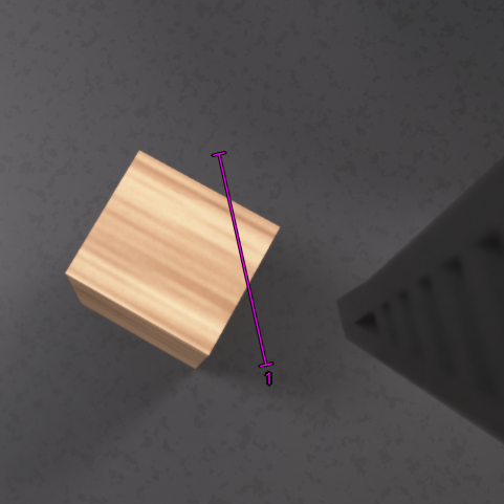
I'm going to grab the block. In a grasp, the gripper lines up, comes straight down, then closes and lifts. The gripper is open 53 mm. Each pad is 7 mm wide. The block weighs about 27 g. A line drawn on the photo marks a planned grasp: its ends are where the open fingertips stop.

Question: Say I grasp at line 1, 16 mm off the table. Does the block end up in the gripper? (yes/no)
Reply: no
